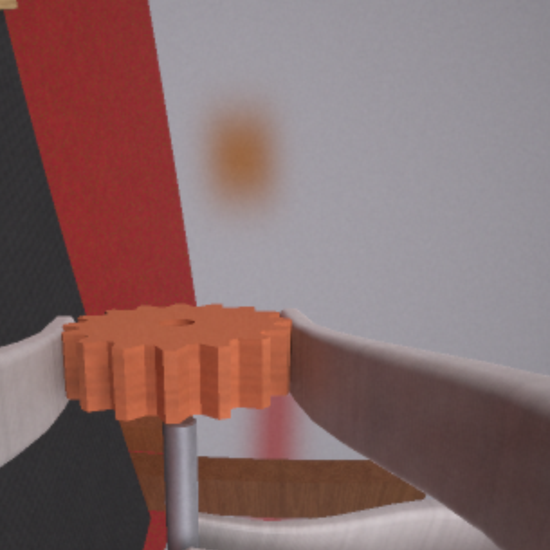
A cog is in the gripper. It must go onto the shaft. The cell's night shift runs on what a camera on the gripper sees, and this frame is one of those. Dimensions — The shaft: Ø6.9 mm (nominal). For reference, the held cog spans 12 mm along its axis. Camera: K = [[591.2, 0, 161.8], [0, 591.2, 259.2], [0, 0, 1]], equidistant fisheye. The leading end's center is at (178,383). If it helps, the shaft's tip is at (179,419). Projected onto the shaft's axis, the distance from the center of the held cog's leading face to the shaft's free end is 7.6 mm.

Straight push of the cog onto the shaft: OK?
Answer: Yes. It's lined up and straight, so guide it straight on.
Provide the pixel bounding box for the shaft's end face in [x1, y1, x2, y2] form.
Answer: [164, 414, 194, 424]
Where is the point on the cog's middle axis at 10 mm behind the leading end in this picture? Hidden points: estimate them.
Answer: (176,333)
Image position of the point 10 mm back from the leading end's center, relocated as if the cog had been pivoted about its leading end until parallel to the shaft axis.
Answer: (176,333)
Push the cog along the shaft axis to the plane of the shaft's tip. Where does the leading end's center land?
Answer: (179,419)
